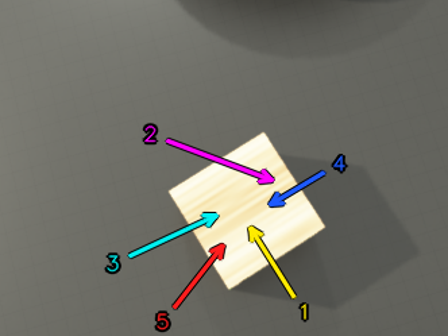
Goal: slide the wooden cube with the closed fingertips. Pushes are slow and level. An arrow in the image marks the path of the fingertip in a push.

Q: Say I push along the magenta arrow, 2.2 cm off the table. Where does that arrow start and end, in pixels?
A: From [167, 140] to [271, 180]

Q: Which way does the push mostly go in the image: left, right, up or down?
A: right

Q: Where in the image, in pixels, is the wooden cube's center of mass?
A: [245, 214]

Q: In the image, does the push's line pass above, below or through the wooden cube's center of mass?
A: Above it

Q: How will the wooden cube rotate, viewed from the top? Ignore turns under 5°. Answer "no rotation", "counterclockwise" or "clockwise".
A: clockwise
